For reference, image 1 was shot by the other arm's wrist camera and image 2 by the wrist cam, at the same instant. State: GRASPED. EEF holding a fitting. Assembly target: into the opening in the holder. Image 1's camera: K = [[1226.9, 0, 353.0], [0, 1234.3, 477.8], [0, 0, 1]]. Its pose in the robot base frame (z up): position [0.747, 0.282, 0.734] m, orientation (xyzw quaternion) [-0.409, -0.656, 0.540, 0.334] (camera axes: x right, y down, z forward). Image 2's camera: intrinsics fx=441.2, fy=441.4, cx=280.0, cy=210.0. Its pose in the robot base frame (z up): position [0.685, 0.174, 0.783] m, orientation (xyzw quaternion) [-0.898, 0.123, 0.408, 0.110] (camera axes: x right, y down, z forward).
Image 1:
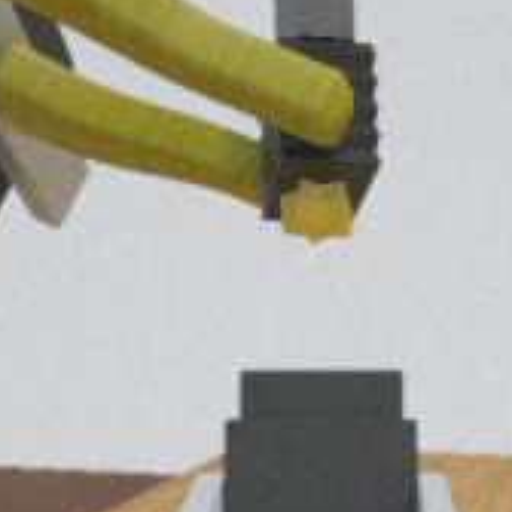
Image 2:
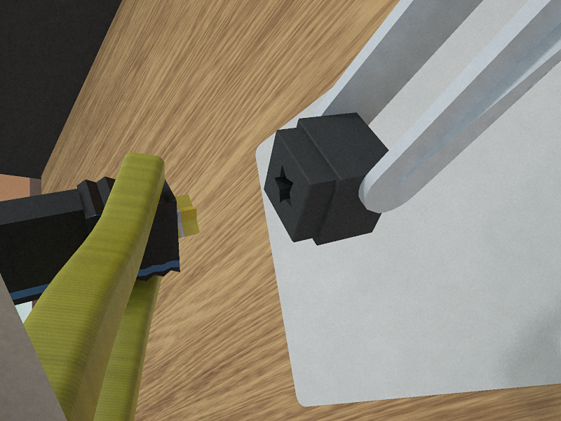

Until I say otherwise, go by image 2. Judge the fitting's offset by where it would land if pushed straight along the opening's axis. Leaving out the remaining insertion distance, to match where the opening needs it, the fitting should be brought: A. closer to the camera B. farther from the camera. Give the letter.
A
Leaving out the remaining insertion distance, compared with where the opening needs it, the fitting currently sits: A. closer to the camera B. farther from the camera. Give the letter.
B
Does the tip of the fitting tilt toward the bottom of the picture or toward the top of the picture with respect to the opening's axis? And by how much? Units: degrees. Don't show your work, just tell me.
1° up
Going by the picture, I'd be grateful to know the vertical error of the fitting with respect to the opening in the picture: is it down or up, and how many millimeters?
Down, 3 mm
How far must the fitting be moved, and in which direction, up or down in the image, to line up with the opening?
3 mm up
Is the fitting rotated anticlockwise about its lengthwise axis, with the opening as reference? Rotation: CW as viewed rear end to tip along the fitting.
Yes
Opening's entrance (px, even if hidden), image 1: x=323, y=391
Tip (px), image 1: x=319, y=231
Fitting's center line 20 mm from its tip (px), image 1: x=314, y=90
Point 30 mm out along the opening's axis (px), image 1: x=324, y=167
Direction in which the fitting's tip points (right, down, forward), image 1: [0.04, 0.98, -0.19]
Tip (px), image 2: x=193, y=215
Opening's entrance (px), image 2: x=284, y=187
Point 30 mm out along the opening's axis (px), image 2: x=158, y=208
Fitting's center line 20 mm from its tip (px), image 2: x=99, y=235
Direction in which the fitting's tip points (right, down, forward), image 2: [0.88, -0.20, 0.42]
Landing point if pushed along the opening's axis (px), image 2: x=282, y=199
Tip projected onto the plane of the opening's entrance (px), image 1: x=318, y=398
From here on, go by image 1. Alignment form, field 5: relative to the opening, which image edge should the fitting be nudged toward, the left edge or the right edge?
Right edge
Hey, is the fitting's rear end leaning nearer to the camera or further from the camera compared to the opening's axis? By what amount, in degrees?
0°
